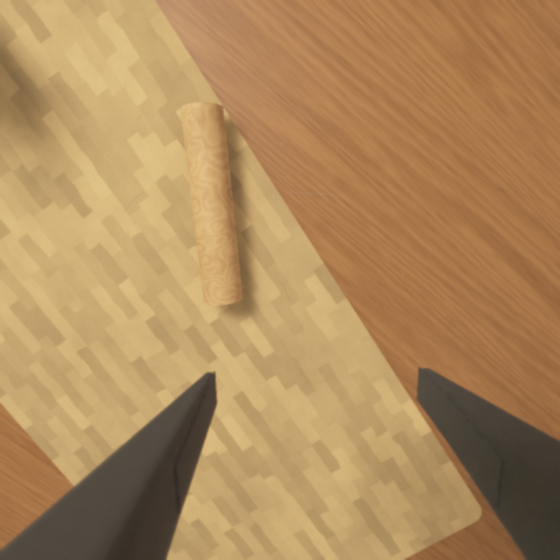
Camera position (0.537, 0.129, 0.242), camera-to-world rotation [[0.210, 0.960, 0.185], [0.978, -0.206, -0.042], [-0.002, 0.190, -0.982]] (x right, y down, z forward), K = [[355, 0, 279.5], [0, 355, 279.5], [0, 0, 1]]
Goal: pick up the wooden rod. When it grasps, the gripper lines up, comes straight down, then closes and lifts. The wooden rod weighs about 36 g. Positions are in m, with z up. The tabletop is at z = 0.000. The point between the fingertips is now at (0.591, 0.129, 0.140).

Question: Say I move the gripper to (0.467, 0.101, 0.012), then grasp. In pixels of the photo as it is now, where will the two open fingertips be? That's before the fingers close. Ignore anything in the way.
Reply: (159, 106) and (261, 104)

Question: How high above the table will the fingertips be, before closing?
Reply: 0.012 m

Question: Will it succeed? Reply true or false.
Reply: true
